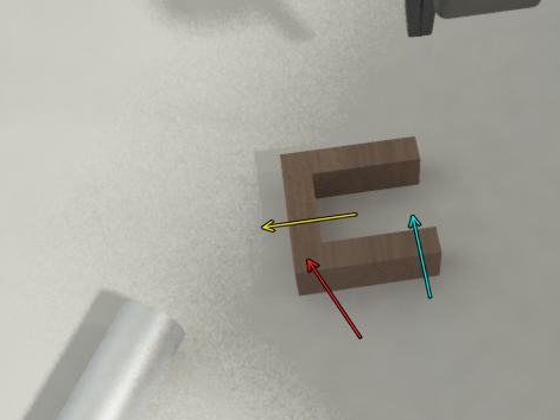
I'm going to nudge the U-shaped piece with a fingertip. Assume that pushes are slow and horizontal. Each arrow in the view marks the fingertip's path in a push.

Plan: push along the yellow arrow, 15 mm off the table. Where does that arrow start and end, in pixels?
From (355, 214) to (263, 227)

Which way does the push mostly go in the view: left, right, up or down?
left

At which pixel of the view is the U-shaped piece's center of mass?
(346, 215)

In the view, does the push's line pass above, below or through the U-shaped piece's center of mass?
Through it

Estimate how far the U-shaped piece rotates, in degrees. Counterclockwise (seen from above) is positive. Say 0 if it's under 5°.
0
